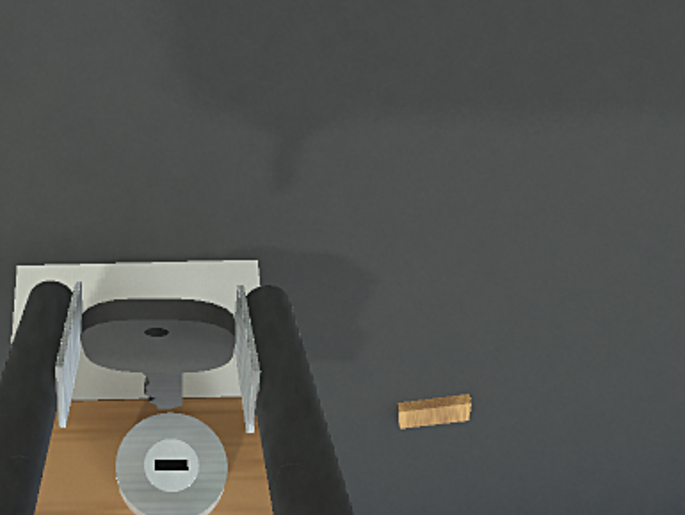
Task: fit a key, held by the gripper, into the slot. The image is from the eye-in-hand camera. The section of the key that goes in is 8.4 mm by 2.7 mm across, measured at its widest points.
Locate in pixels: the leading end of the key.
(163, 403)
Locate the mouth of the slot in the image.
(171, 465)
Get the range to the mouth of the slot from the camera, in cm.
19.8 cm
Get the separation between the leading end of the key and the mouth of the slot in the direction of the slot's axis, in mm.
34.9 mm
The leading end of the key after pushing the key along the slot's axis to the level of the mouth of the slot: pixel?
(162, 453)
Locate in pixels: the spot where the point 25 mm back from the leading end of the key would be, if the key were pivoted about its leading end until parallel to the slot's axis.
(164, 353)
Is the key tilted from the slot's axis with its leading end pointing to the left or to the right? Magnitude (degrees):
Right, 1.4 deg
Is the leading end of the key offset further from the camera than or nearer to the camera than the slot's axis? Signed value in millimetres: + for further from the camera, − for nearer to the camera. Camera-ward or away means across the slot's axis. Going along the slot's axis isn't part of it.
3.0
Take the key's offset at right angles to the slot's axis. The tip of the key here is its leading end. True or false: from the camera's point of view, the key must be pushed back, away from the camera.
False
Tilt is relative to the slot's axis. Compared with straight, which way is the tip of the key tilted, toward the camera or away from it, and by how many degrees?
Away from the camera, 6.5°
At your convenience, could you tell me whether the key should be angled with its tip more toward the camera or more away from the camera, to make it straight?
Toward
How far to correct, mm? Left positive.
-2.4 mm
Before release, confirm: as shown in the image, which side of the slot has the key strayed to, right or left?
Left
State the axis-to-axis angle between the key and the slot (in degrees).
6.7 deg
